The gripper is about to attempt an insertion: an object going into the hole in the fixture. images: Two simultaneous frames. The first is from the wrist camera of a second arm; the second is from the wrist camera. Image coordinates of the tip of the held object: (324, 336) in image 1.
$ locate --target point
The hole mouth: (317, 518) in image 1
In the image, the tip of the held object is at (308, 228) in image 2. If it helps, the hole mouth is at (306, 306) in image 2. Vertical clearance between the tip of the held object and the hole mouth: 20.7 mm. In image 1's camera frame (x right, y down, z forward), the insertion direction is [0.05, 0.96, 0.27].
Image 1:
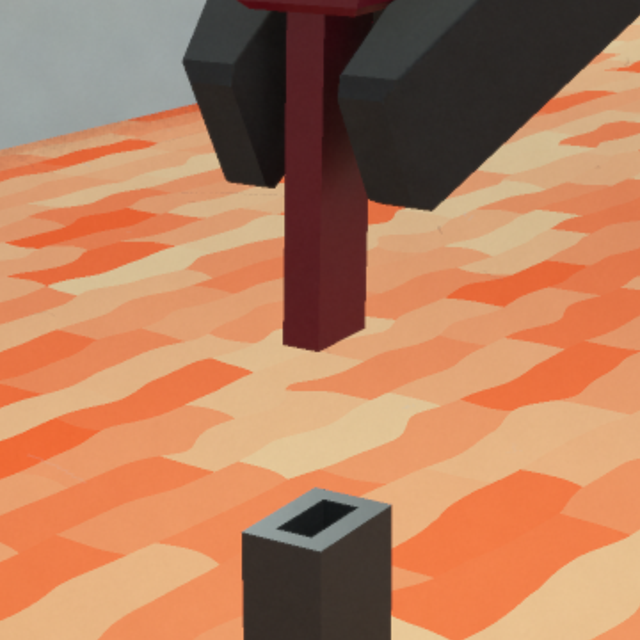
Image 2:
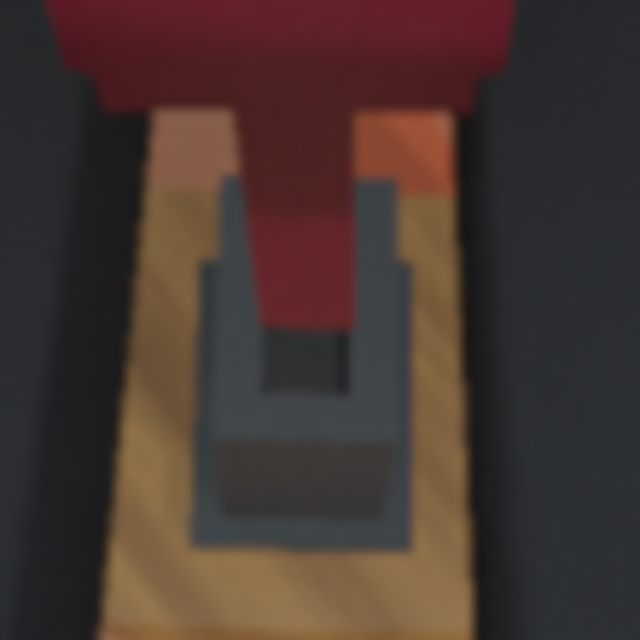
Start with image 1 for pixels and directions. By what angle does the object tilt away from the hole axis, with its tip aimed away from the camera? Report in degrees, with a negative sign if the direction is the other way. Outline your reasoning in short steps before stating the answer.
Tip at (324, 336)
30 mm back along its center line: (329, 63)
If it were straight, that would be at (322, 62)
The difference has a component of 0.5 px toward the camera
At about 1.47 px/mm, that's 0.5 / 1.47 = 0.3 mm
Its top leans asin(0.3 / 30) = 1° that way, so its tip points away from the camera
Answer: 1
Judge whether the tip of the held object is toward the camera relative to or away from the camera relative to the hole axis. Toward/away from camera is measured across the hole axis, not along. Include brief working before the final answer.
Image 1: tip at (324, 336), hole at (317, 518)
Image 2: tip at (308, 228), hole at (306, 306)
Let g be the gap along the axis, d the offset away from image 1's camera, and s the offset to the right in image 1
s ≈ 0.9 mm
In image 1 it looks 19.7 mm out along the axis: 0.92 g + 0.38 d = 19.7
In image 2 it looks 3.9 mm out along the axis: 0.26 g - 0.82 d - 0.5 s = 3.9
Solving: g = 20.9 mm, d = 1.3 mm
Answer: away
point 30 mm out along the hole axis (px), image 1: (315, 257)
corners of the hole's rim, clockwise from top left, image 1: (275, 528), (323, 499), (359, 507), (311, 537)
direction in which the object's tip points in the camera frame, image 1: [0.03, 0.96, 0.29]
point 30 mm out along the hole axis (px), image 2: (311, 135)
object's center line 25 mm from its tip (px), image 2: (297, 46)
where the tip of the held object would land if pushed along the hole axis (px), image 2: (305, 333)
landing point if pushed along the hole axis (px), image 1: (325, 513)
